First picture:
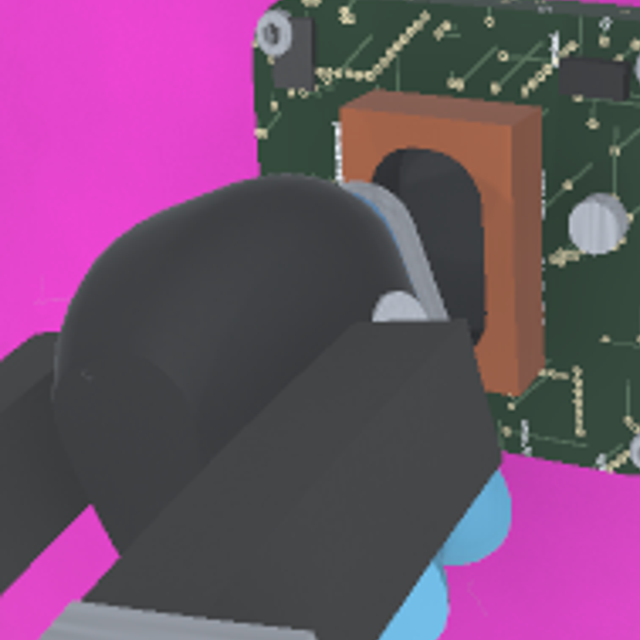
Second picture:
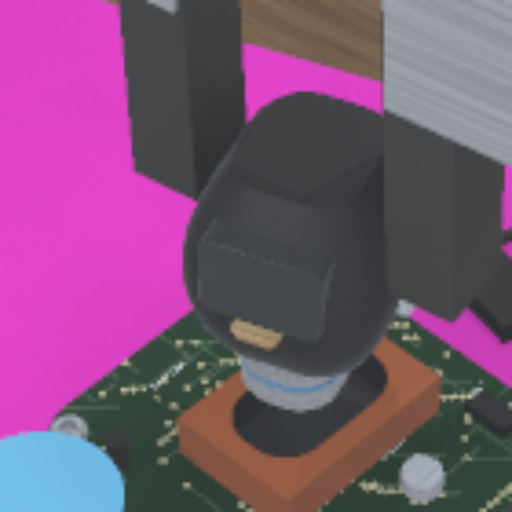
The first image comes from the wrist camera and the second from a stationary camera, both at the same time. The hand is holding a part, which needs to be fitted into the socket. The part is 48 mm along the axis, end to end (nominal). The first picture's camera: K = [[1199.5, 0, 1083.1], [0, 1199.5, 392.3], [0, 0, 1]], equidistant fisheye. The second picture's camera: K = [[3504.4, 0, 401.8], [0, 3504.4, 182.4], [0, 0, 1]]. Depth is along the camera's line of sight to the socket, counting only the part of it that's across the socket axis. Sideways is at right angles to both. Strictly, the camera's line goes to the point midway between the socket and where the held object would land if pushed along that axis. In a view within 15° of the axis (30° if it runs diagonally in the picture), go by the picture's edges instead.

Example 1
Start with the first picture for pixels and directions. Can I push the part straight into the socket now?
Not yet. Twist the part 21° clockwise, as seen from its back end. Then slide it straight in.
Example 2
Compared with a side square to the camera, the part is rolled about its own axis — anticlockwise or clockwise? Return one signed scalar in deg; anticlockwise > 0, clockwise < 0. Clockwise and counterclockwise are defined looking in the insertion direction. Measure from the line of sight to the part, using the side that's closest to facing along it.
-17
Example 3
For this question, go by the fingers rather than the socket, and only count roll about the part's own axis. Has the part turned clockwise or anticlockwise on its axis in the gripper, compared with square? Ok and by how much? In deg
anticlockwise, 10°
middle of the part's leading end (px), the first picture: [382, 291]
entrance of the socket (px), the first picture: [427, 255]
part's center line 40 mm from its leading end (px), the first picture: [195, 442]
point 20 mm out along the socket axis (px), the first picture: [351, 317]
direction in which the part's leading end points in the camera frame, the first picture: [0.00, -0.44, 0.90]
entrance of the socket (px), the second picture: [309, 397]
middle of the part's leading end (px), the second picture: [309, 350]
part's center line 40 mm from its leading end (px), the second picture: [312, 184]
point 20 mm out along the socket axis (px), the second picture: [309, 320]
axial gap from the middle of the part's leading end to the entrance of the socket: 0.012 m
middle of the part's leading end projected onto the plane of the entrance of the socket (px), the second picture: [309, 396]
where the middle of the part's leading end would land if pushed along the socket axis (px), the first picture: [427, 254]
